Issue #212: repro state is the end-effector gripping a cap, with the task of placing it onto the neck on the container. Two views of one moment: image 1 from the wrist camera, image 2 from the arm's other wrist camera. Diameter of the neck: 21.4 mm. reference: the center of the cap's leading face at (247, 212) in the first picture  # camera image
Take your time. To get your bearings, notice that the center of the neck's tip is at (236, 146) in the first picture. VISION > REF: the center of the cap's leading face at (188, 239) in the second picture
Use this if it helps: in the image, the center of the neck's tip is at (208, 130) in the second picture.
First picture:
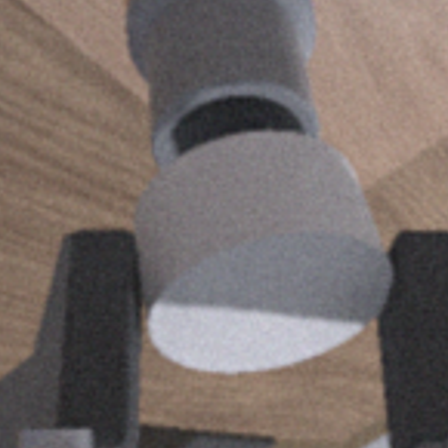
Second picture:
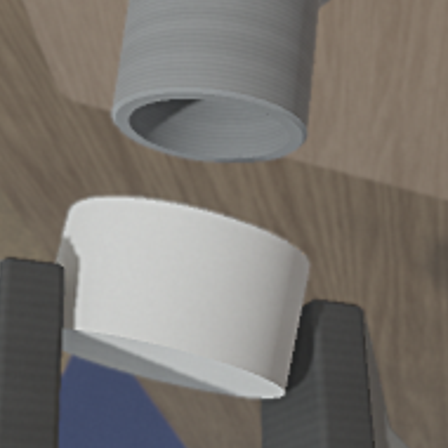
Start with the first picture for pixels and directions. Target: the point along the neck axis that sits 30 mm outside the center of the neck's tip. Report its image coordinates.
(264, 357)
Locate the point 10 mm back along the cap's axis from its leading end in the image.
(265, 282)
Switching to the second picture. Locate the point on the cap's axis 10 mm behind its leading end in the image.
(167, 330)
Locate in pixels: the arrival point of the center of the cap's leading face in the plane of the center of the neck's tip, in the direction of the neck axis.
(201, 135)
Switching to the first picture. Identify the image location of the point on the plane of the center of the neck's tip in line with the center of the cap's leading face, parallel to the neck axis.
(237, 136)
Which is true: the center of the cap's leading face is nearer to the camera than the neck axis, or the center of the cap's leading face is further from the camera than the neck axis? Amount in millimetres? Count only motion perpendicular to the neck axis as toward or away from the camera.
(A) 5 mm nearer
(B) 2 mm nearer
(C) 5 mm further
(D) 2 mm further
B
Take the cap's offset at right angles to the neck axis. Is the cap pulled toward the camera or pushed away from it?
pulled
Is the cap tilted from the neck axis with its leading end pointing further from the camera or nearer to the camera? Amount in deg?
further, 1°
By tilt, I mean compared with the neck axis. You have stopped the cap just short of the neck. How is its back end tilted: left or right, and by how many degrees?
Right, 6°
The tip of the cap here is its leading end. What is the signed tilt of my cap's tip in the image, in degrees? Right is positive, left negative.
-6°
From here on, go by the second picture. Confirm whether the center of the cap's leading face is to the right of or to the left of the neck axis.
left
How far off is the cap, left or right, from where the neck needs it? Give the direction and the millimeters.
1 mm left
